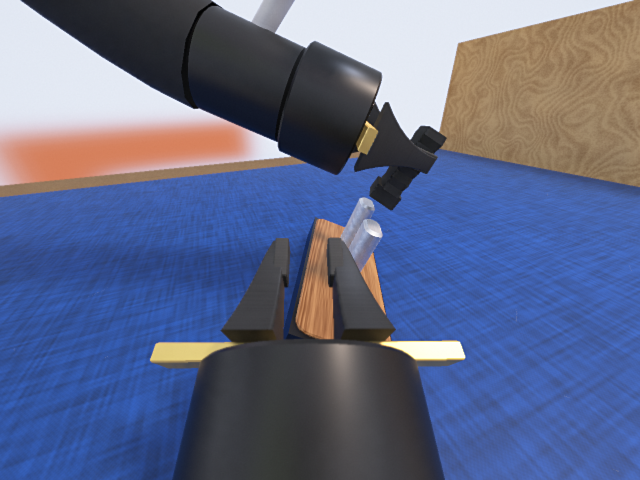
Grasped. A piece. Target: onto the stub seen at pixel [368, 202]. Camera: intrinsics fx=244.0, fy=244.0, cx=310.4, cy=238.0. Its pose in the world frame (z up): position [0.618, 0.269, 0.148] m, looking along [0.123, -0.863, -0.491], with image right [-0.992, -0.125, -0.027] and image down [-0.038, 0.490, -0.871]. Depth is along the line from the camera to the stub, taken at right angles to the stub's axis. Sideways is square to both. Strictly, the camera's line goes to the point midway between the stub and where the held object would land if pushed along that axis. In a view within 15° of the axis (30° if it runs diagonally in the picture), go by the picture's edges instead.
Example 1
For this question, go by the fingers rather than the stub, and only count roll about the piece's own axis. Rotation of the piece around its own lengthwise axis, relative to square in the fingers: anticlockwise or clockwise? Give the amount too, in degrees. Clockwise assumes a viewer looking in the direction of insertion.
9° clockwise
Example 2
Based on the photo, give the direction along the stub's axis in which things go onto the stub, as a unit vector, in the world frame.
[0.37, 0.01, -0.93]
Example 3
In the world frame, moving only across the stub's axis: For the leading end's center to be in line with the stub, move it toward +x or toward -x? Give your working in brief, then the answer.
Move to the right ≈ -7.2 mm, along [-0.90, 0.25, -0.36]
Move away from the viewer ≈ 16.1 mm, along [-0.23, -0.97, -0.10]
x: -7.2 × -0.9 + 16.1 × -0.23 = 2.8 mm
Answer: +x
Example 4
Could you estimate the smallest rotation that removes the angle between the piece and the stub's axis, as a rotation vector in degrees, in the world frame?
[0, 10, 0]
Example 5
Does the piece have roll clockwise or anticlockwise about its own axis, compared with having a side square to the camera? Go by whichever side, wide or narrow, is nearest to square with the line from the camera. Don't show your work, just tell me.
anticlockwise
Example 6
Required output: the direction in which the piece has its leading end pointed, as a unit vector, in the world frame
[0.52, 0.00, -0.85]
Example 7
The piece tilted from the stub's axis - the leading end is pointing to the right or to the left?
left
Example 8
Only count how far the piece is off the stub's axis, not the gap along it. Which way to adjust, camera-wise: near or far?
Far.
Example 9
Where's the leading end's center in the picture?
[380, 198]
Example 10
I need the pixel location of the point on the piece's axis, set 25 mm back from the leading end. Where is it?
[401, 170]
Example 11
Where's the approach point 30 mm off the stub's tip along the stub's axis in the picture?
[385, 170]
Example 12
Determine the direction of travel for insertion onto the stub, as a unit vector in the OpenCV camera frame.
[-0.34, 0.80, 0.50]
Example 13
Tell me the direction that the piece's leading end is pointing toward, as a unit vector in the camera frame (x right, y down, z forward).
[-0.49, 0.72, 0.48]
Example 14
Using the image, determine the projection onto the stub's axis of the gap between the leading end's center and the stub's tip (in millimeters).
12.1
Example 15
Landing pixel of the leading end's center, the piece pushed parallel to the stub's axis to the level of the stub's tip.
[373, 211]
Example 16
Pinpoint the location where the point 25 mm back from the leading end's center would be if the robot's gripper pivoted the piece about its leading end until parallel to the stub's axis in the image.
[396, 168]
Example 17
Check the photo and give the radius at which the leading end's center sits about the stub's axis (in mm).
17.6
